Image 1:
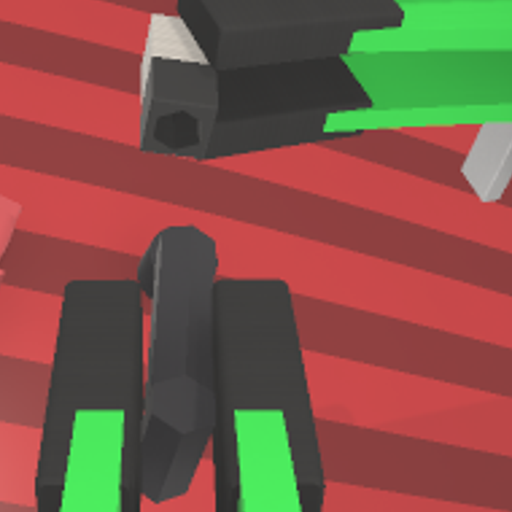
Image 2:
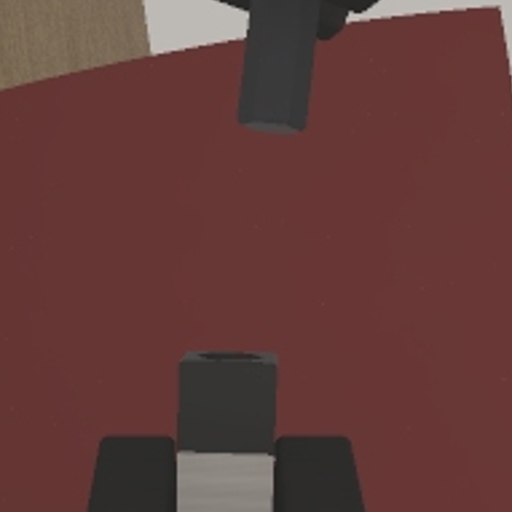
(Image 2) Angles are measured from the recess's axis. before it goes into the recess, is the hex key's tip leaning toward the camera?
yes
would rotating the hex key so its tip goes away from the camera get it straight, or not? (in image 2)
yes
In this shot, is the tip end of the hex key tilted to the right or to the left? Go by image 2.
It's tilted to the left.
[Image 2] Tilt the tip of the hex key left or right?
Right
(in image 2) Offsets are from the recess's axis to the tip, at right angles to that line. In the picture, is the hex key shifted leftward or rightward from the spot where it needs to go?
It's shifted rightward.
